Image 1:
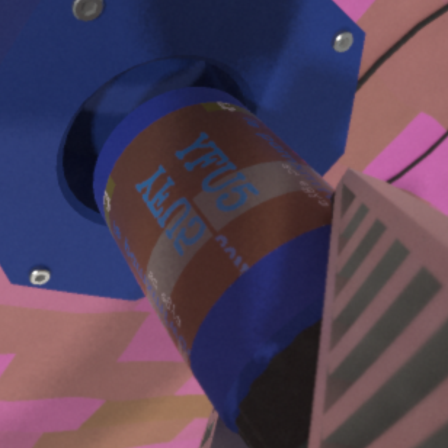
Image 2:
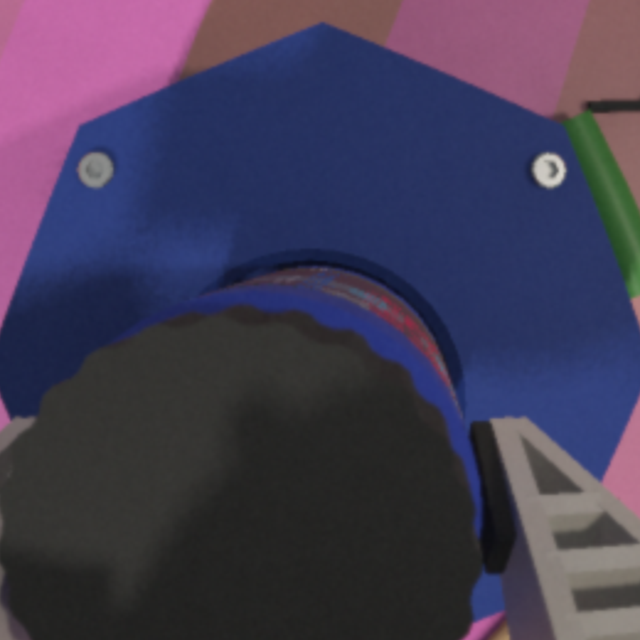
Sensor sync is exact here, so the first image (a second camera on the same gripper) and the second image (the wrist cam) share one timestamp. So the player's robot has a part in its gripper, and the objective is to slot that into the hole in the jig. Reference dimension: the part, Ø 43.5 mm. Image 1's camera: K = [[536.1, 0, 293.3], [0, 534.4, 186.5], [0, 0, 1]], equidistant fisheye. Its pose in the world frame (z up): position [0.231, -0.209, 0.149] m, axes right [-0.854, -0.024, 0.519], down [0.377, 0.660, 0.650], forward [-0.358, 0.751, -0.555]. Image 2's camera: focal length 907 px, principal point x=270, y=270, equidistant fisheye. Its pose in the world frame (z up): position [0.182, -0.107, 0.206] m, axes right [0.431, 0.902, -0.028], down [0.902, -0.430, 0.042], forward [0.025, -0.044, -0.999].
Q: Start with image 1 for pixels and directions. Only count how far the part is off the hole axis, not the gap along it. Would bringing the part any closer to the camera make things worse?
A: No
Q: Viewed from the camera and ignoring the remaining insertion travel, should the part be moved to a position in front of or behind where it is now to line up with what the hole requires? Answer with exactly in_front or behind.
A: in_front
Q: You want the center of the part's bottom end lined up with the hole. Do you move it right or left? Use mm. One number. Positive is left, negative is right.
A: 1.2
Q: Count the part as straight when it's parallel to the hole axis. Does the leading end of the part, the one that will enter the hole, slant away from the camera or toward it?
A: away
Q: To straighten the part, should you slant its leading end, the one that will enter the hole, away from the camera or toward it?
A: toward
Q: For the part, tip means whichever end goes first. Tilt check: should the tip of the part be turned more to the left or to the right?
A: right
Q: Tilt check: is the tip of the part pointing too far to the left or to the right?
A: left
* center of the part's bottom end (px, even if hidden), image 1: x=175, y=163
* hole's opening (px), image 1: x=161, y=150
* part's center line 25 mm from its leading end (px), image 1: x=223, y=226
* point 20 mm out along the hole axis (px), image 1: x=194, y=205
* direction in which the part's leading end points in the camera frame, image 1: [-0.56, -0.56, 0.61]
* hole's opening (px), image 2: x=309, y=406
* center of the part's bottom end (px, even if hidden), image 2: x=315, y=398
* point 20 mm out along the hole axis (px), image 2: x=311, y=432
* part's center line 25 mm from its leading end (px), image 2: x=298, y=430
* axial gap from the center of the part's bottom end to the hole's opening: 4.2 mm
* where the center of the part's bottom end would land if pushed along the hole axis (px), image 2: x=315, y=393
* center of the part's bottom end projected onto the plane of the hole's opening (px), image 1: x=169, y=153
